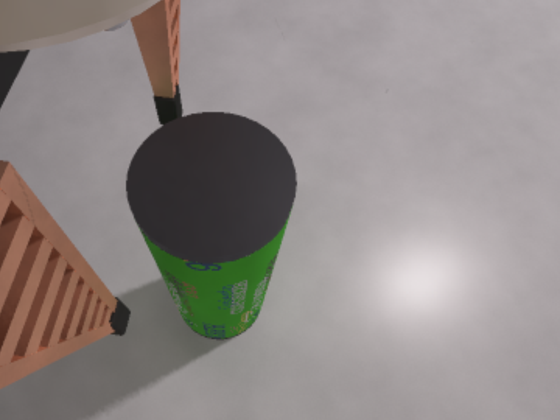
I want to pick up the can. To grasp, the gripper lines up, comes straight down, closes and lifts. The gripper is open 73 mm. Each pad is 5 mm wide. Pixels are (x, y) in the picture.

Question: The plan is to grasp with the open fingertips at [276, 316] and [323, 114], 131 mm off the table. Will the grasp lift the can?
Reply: No.
